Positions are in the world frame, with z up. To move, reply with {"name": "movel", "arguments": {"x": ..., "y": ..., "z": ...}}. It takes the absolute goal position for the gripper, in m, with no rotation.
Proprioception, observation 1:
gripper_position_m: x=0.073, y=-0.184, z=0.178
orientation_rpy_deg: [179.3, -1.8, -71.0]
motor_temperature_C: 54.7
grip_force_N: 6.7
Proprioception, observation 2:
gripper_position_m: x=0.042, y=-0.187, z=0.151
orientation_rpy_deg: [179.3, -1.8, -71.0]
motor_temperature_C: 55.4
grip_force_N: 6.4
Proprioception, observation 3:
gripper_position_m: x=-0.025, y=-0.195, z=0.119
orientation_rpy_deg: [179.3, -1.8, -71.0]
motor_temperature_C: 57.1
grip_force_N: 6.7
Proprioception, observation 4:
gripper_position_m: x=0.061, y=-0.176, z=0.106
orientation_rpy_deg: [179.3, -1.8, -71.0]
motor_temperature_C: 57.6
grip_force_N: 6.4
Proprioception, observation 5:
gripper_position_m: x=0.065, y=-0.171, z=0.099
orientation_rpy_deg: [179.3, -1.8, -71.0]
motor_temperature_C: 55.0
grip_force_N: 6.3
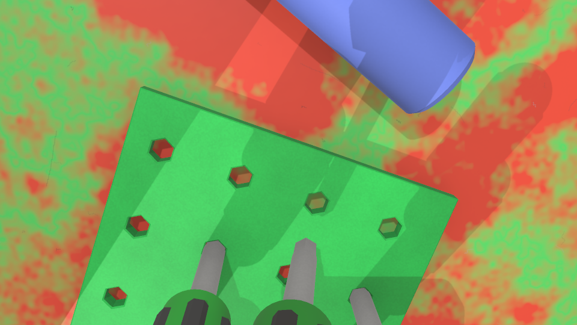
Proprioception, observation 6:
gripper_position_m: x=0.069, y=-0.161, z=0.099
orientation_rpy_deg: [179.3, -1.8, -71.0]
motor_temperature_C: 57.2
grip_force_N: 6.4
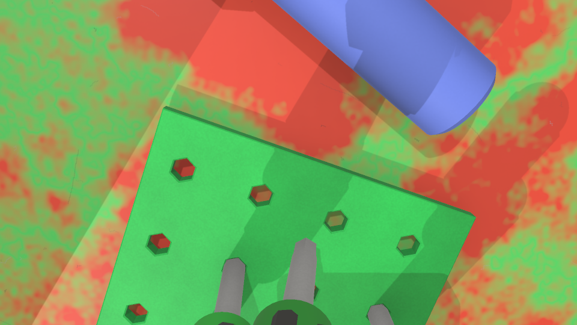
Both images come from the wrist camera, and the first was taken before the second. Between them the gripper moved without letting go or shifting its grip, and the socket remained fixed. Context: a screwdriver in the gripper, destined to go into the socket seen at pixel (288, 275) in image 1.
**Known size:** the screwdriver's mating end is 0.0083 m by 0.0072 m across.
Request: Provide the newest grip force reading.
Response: 6.4 N
